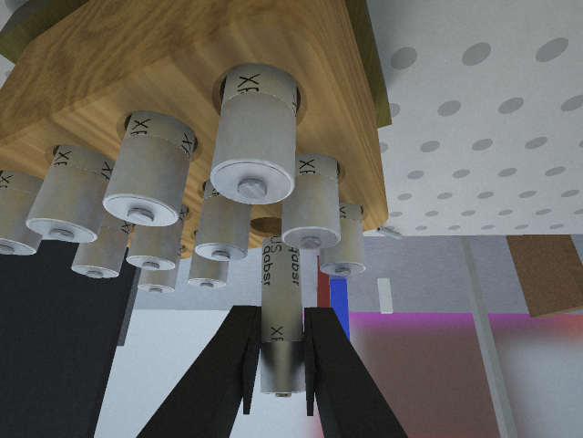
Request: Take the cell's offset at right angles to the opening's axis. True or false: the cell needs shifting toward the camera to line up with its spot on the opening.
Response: True
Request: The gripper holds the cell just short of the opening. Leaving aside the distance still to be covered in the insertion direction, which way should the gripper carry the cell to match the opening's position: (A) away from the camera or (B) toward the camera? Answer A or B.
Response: B
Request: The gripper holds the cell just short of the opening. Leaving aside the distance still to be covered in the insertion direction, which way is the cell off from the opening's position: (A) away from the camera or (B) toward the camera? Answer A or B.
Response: A
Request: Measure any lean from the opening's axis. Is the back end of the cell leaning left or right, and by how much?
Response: Right, 3°
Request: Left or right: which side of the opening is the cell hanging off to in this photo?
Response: right
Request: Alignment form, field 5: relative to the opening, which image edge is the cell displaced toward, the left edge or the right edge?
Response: Right edge
